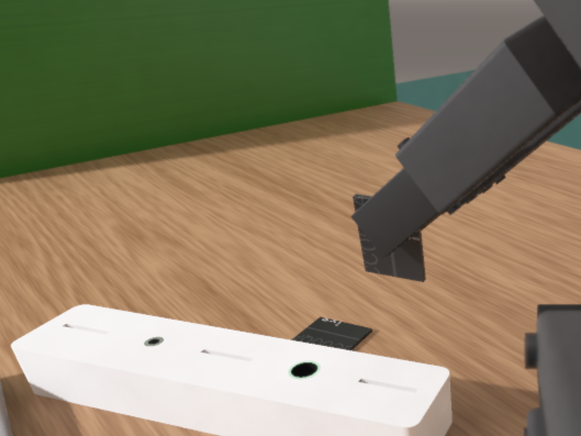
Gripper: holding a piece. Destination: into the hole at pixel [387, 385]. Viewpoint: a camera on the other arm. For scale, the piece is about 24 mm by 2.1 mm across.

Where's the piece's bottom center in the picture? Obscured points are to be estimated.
x=395, y=275
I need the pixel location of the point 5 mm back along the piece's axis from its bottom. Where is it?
x=393, y=264
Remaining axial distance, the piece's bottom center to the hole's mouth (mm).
40 mm
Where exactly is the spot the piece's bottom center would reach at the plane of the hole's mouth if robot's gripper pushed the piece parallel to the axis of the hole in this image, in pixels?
x=404, y=362
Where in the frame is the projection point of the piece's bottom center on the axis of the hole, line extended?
x=376, y=295
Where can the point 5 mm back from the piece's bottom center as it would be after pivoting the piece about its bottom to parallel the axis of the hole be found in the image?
x=394, y=263
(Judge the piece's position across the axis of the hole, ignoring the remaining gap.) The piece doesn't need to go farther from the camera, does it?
No, it doesn't.
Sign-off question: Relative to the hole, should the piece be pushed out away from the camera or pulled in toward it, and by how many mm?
In toward the camera, 14 mm
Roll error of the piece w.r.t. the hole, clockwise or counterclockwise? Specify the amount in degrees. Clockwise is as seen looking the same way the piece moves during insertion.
Clockwise, 1°
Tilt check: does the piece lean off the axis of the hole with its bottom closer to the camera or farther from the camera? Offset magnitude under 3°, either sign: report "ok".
Farther
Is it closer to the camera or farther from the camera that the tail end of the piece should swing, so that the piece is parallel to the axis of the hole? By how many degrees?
Farther, 8°
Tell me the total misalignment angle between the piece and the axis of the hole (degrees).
8°
